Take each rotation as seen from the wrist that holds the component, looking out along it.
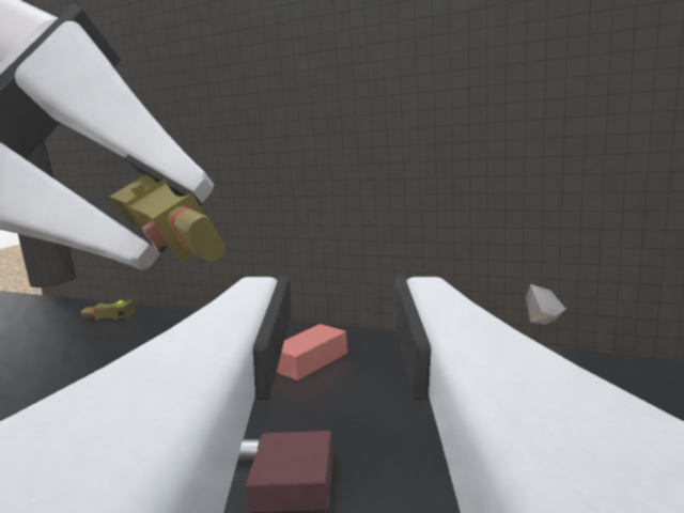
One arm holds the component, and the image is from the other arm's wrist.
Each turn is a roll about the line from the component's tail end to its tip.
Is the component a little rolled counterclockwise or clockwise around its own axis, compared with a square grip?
Counterclockwise
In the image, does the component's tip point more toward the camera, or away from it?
Toward
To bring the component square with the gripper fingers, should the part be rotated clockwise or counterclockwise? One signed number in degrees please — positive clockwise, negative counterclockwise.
17.4
